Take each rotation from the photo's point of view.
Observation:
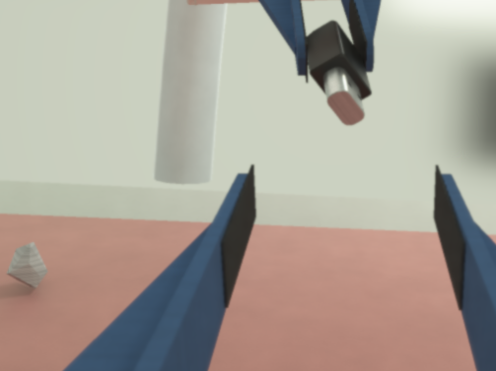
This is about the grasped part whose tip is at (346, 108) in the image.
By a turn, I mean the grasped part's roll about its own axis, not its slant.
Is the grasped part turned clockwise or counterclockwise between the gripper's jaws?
Counterclockwise

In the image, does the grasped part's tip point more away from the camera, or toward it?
Toward

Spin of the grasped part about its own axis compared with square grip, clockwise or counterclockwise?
Counterclockwise
